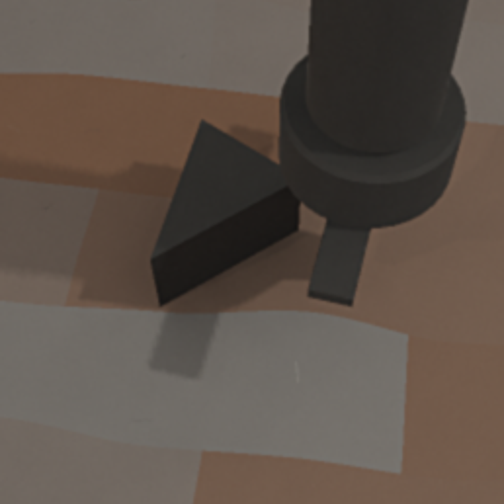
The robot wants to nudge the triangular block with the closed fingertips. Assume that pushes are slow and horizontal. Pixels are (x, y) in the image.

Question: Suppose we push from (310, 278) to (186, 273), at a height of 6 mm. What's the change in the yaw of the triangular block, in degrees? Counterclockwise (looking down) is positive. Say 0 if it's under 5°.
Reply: -14
